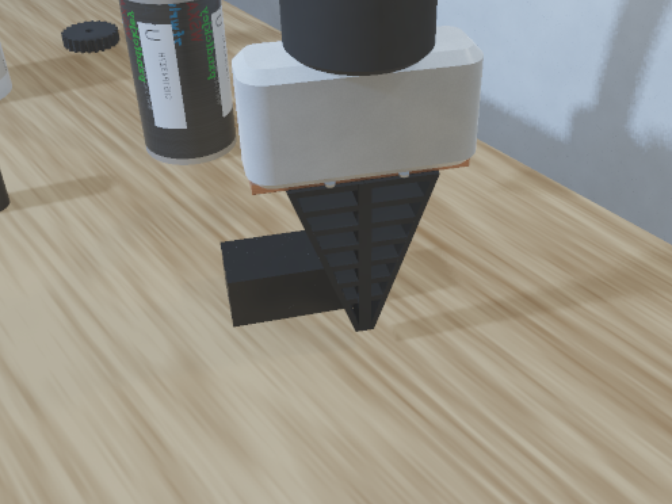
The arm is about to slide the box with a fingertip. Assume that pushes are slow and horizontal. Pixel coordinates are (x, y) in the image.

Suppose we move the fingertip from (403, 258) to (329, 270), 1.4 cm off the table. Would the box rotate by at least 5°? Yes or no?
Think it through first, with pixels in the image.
In the image, it goes mostly left.
The center of mass is at (294, 273).
The push's line passes through the center of mass.
Pushing left, through the center of mass, slides it with almost no turn.
Answer: No
